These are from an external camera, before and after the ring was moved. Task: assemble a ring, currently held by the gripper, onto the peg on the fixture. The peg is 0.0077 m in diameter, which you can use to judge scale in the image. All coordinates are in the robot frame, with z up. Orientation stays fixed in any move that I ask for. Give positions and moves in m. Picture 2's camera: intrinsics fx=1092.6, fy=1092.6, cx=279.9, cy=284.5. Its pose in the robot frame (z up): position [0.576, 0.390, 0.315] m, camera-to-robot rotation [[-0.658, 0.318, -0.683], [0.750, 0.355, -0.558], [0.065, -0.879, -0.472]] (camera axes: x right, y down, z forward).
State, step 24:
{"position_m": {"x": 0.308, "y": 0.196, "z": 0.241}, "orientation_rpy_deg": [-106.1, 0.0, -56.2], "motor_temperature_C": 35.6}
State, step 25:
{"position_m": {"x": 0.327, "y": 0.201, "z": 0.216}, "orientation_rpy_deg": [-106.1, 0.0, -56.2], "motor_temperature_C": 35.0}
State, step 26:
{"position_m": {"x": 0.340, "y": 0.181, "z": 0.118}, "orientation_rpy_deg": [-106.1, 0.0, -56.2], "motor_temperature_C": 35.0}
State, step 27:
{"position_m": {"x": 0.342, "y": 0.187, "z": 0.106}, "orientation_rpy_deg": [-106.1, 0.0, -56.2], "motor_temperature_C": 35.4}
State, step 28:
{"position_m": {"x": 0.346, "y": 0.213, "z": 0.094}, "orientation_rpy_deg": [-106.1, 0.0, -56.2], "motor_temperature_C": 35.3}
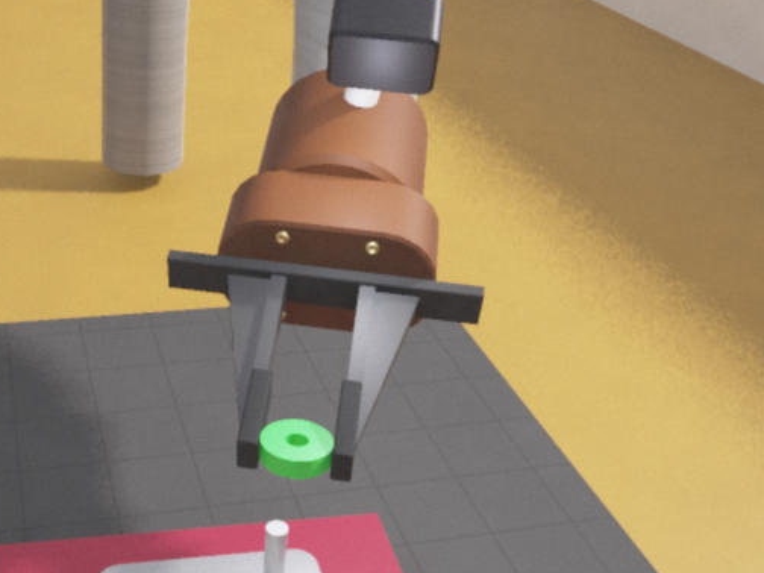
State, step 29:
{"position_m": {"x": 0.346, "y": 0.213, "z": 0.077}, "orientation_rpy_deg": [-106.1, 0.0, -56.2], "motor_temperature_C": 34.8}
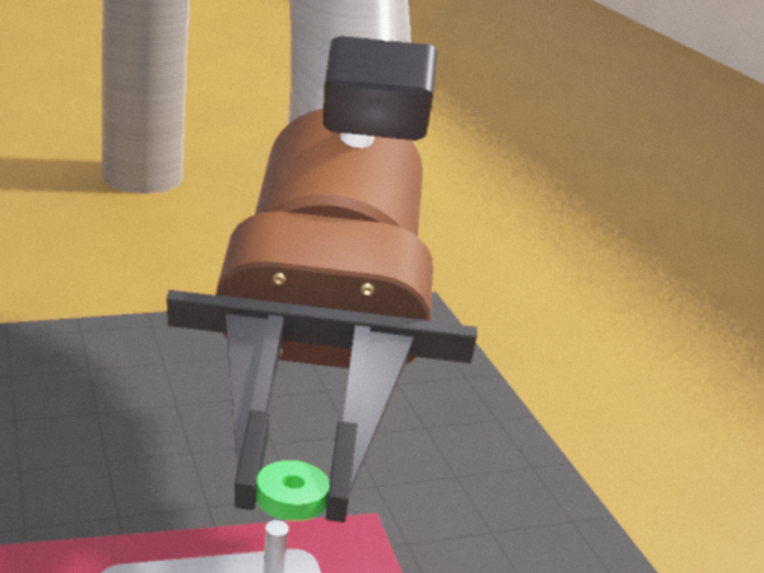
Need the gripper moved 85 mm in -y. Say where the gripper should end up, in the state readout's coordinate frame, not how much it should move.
{"x": 0.346, "y": 0.128, "z": 0.077}

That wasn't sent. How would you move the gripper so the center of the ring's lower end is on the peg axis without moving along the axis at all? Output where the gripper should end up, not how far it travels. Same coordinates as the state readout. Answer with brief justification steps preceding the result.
Now at {"x": 0.346, "y": 0.213, "z": 0.077}
Move by {"x": 0.004, "y": -0.002, "z": 0.000}
x: 0.346 + 0.004 = 0.350
y: 0.213 - 0.002 = 0.211
z: 0.077 + 0.000 = 0.077
Answer: {"x": 0.350, "y": 0.211, "z": 0.077}

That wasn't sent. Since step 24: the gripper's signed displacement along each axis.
{"x": 0.038, "y": 0.017, "z": -0.164}
